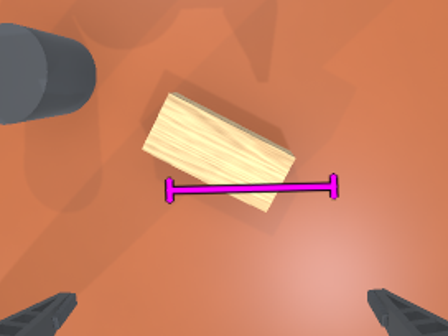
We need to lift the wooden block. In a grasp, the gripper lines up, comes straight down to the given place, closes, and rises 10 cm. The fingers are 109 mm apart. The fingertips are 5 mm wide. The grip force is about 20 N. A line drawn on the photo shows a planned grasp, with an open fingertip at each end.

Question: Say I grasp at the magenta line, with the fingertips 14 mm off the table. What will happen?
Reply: It slips out as the fingers close.
